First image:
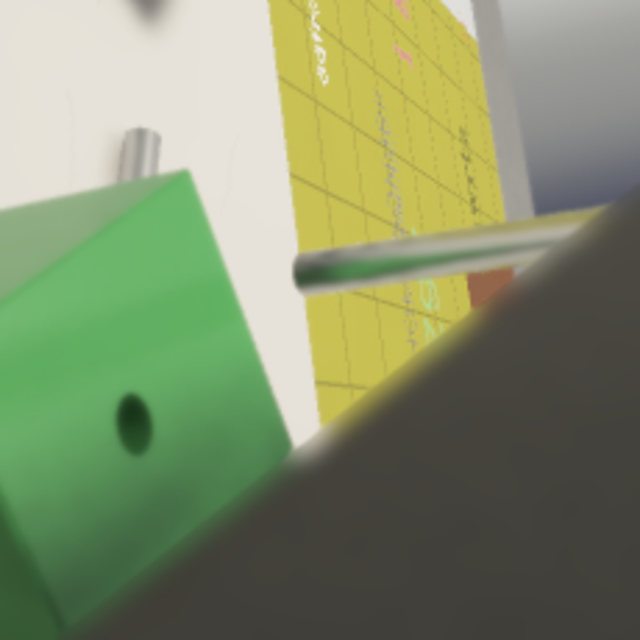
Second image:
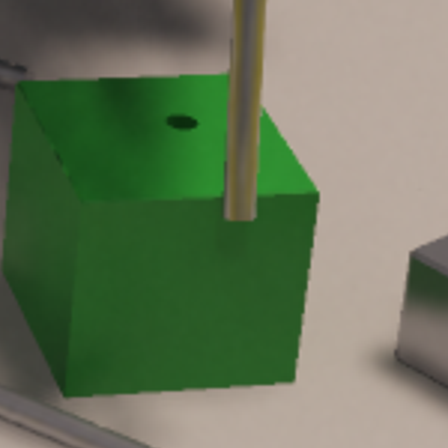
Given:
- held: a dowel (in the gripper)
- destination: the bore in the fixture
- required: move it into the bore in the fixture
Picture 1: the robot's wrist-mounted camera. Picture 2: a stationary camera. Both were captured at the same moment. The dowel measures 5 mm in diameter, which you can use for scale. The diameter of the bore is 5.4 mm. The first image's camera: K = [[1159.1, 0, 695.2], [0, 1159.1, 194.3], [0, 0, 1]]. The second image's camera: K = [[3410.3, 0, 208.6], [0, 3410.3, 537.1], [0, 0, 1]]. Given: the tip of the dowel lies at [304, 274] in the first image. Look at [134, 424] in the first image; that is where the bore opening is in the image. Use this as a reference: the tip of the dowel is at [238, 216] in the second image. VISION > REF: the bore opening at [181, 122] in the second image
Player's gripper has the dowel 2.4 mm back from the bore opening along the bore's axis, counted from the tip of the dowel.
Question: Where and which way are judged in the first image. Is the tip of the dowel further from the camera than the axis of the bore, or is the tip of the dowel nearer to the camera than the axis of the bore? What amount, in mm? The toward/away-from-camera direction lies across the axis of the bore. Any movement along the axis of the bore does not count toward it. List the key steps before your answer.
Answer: The first image: tip at [304, 274], bore at [134, 424]
The second image: tip at [238, 216], bore at [181, 122]
Let g be the gap along the axis, d the offset away from the first image's camera, and s the offset downward in the first image
s ≈ -10.8 mm
In the first image it looks 19.4 mm out along the axis: 0.86 g + 0.51 d + 0.03 s = 19.4
In the second image it looks -13.2 mm out along the axis: 0.9 g - 0.44 d + 0.01 s = -13.2
Solving: g = 2.4 mm, d = 34.6 mm
=> Further, 34.6 mm
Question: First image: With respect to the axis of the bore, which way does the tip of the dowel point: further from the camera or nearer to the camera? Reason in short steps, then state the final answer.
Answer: If it were straight, the dowel would be seen about 67° from end-on
It's seen about 57° from end-on
Its rear end leans 67 - 57 = 10° nearer to the camera, so its tip points further from the camera
=> Further
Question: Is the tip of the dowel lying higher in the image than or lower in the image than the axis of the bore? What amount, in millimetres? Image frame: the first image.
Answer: Higher, 10.8 mm
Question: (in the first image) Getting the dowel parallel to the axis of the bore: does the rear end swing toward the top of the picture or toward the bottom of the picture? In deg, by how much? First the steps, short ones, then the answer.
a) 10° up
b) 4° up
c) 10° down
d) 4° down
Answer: Tip at [304, 274]
30 mm back along its center line: [549, 238]
If it were straight, that would be at [560, 219]
The difference has a component of 17.8 px toward the bottom of the picture
At about 9.09 px/mm, that's 17.8 / 9.09 = 2.0 mm
Its rear end leans asin(2.0 / 30) = 4° that way, so its tip points toward the top of the picture
=> b
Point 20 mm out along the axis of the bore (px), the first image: [363, 376]
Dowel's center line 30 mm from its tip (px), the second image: [248, 22]
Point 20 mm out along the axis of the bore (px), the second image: [194, 7]
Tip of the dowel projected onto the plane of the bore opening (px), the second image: [236, 230]
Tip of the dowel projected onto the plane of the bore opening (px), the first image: [284, 278]
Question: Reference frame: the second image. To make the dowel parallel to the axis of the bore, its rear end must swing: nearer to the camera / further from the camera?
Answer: Nearer
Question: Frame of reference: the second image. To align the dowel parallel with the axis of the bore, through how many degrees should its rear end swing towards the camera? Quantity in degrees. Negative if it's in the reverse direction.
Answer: 10
